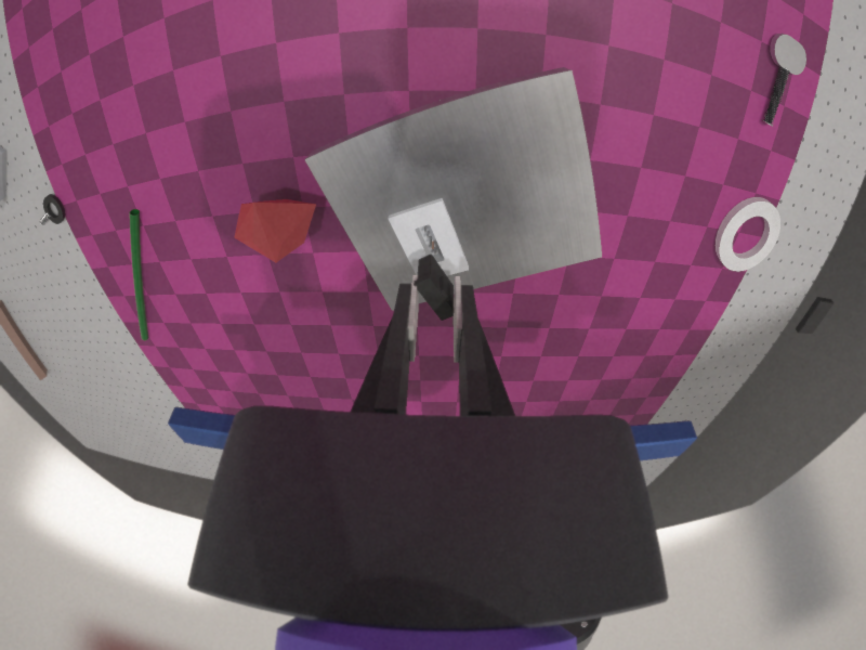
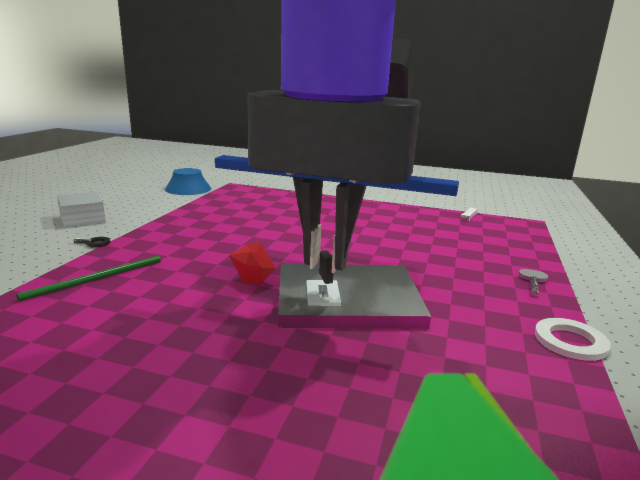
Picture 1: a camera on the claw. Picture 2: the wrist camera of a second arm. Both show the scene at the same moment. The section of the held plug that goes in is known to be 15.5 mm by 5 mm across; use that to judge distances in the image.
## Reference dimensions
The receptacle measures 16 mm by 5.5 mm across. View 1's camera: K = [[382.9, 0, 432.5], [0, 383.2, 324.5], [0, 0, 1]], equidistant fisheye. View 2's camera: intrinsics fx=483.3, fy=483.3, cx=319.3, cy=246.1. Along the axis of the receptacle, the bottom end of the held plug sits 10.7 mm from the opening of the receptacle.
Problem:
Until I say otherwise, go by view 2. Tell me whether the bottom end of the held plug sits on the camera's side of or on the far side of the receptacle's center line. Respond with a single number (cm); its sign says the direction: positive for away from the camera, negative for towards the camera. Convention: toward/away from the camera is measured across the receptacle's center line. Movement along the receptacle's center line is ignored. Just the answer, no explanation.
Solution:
-0.46
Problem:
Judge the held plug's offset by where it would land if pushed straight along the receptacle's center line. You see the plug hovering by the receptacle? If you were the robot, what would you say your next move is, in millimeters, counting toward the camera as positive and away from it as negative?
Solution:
-4.6 mm
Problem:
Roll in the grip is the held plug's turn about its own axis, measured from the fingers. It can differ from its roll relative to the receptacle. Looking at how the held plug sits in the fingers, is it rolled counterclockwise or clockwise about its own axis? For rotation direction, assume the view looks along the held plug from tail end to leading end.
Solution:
Counterclockwise
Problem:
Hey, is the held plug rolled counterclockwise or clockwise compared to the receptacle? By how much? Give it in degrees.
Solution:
Counterclockwise, 9.8°
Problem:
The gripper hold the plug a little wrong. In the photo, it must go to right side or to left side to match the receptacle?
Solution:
Left side
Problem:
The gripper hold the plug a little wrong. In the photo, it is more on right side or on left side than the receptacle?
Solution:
Right side
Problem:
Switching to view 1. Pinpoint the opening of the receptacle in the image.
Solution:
x=430, y=245
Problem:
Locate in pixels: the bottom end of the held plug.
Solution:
x=436, y=272
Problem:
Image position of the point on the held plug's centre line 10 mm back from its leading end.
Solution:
x=436, y=291
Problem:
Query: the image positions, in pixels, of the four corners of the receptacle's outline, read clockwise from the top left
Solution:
x=414, y=228, x=429, y=224, x=445, y=260, x=430, y=264
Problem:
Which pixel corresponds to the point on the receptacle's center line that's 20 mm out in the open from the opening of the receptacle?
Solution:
x=428, y=280
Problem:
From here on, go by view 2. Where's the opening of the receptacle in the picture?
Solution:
x=323, y=290
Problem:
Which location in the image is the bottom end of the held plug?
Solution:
x=325, y=278
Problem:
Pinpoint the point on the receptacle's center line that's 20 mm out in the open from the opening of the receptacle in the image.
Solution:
x=324, y=260
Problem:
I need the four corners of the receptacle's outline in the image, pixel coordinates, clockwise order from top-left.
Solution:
x=318, y=284, x=326, y=285, x=328, y=296, x=319, y=296
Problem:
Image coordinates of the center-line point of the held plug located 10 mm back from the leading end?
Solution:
x=326, y=262
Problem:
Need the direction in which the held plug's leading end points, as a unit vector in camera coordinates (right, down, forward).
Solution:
[-0.04, 0.93, 0.37]
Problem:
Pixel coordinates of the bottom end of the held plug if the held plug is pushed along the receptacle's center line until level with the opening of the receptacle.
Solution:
x=325, y=294
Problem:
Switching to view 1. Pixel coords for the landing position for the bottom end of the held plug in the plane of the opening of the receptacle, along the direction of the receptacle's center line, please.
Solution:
x=436, y=254
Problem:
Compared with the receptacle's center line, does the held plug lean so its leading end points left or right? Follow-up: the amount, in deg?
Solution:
0.0°
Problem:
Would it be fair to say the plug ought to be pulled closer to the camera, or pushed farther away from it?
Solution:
pulled
